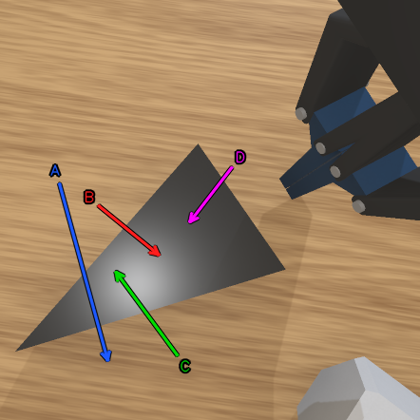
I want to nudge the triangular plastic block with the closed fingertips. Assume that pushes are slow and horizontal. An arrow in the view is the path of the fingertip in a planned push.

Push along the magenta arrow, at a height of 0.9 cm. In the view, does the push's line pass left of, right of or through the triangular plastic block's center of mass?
Through it

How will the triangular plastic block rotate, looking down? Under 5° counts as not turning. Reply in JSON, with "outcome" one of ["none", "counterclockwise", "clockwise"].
{"outcome": "none"}
